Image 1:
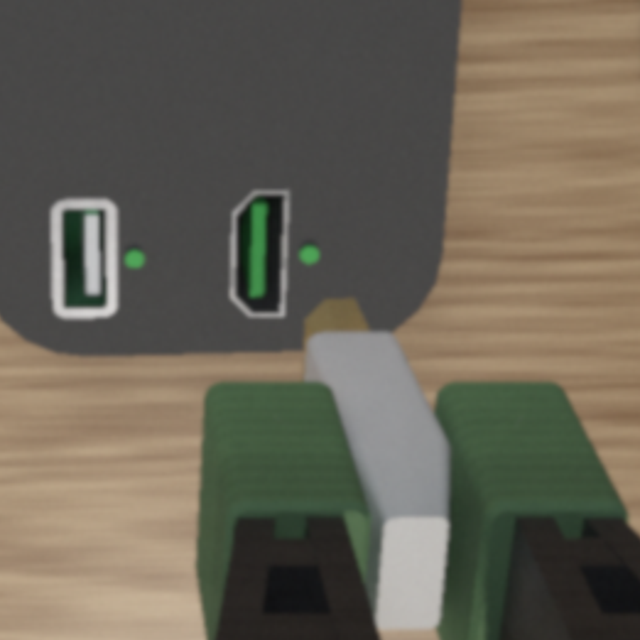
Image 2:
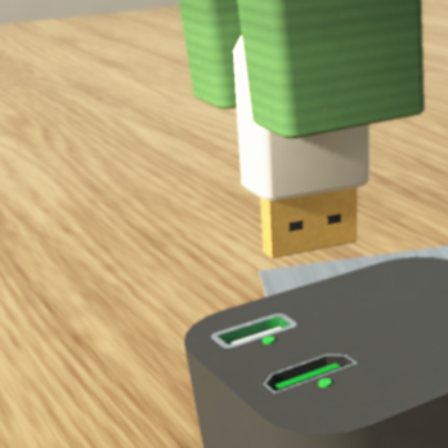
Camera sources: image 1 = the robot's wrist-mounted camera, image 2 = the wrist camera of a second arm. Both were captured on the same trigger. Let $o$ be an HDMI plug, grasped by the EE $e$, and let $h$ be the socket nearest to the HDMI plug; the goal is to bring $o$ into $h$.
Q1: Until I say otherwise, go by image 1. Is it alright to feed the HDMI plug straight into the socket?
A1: No. Tilt the HDMI plug's back end 3° left and 3° farther from the camera, pivoting on its tip. Shift the HDMI plug 3.4 mm left. Then push it straight in.
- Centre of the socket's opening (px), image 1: (259, 254)
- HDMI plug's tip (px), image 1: (325, 363)
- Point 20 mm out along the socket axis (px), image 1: (286, 355)
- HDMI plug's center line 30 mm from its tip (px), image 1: (402, 550)
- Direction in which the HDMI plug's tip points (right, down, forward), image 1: [-0.03, -0.33, 0.95]
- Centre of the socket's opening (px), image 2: (307, 371)
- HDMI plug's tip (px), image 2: (308, 245)
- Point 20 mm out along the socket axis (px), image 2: (295, 255)
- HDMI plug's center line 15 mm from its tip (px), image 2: (305, 143)
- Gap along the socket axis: 22.5 mm
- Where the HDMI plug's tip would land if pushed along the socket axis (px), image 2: (321, 378)
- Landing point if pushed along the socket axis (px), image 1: (290, 248)
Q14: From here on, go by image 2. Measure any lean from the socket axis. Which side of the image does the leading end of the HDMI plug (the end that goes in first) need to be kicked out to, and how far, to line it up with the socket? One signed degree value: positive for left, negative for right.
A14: -4°
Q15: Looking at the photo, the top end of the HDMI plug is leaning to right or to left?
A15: right
